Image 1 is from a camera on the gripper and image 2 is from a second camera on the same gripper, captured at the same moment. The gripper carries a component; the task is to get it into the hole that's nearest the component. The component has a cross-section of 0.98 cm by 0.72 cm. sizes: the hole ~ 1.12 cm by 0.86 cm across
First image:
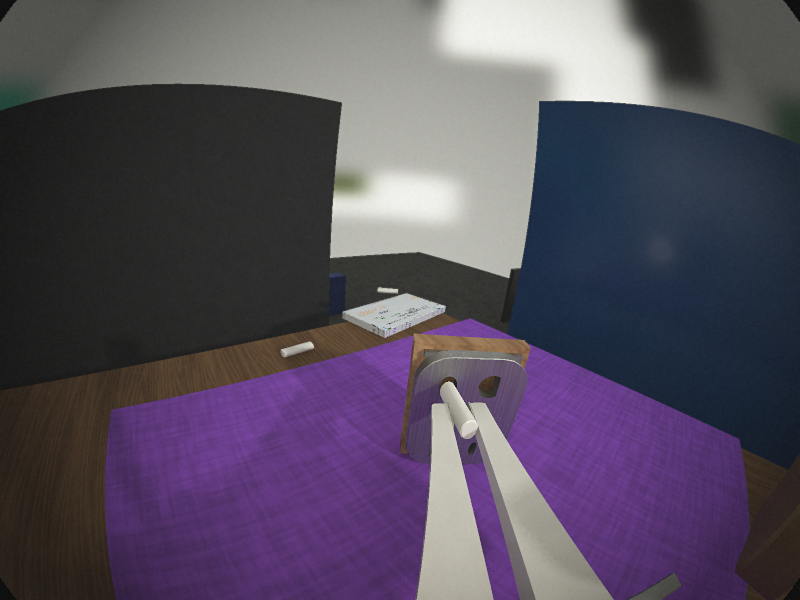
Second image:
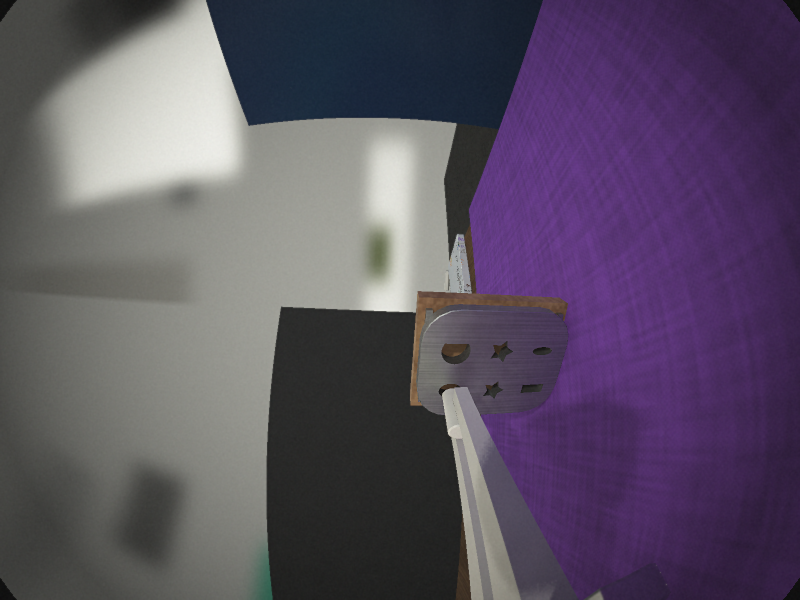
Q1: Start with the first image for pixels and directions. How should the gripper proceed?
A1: Tilt the component's rear end 8° left, pivoting on its leading end. Twist it 3° clockwise, as seen from its rear end. Shift the component 0.9 mm right and 0.5 mm to the near side. Then guide it straight in.

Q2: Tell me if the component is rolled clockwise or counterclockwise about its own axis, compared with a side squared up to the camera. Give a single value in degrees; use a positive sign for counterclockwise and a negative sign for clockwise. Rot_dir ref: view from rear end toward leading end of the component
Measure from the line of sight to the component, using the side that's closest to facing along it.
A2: -29
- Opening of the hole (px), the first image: [448, 386]
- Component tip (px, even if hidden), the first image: [447, 389]
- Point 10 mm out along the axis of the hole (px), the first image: [451, 399]
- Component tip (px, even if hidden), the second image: [452, 394]
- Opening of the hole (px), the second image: [450, 391]
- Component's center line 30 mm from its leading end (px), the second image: [460, 431]
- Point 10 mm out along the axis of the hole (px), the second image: [453, 403]
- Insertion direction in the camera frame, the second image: [-0.02, -0.32, 0.95]
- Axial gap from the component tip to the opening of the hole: 1.8 mm
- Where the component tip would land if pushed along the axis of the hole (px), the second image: [451, 392]
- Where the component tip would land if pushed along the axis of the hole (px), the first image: [446, 387]
